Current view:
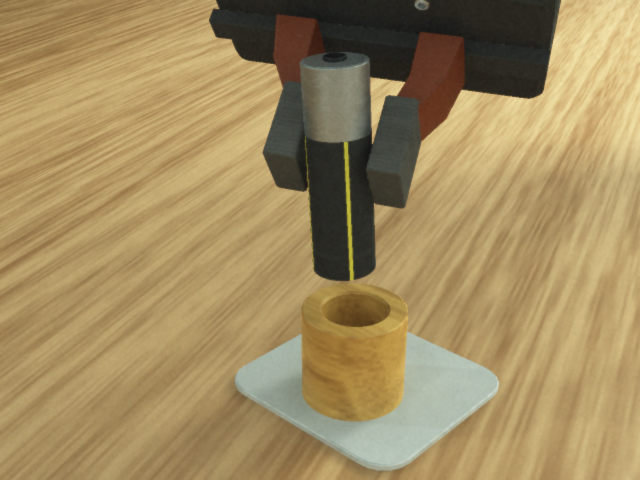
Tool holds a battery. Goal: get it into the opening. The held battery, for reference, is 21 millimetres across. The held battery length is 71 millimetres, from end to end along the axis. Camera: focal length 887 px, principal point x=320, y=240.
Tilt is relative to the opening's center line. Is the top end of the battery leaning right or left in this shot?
Left.
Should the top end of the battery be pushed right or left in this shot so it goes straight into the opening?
Right.
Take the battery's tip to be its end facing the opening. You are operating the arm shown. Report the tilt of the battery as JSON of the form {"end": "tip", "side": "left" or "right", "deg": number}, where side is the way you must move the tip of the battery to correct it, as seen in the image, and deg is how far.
{"end": "tip", "side": "left", "deg": 4}
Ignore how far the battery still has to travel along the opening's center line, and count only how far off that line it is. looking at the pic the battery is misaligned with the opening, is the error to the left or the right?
to the left
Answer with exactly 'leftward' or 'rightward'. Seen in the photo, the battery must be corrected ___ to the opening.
rightward
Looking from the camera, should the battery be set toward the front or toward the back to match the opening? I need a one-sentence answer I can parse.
It should be set toward the front.
